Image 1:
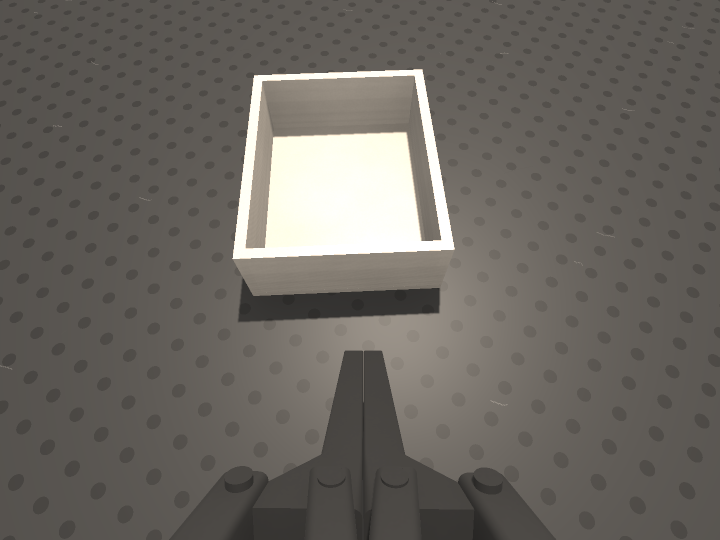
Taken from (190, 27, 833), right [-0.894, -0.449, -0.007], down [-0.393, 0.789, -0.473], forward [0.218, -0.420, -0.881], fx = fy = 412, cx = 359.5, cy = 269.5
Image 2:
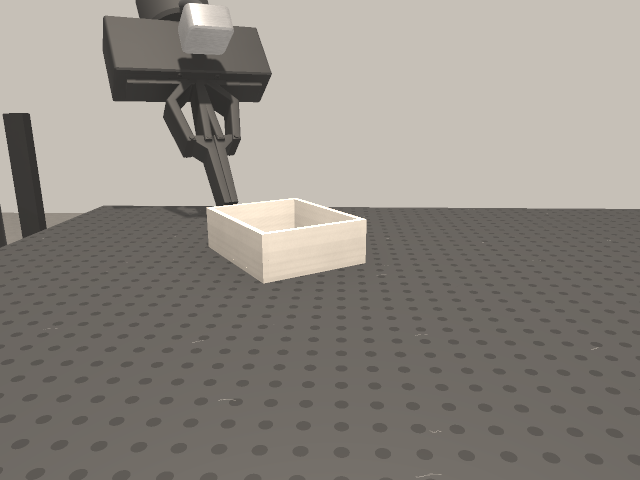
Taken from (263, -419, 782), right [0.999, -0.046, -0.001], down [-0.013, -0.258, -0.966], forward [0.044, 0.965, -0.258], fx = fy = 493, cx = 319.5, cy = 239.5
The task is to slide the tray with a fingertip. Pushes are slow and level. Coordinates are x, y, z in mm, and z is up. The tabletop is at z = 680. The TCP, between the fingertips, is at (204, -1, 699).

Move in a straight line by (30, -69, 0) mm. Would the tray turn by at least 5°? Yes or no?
Yes
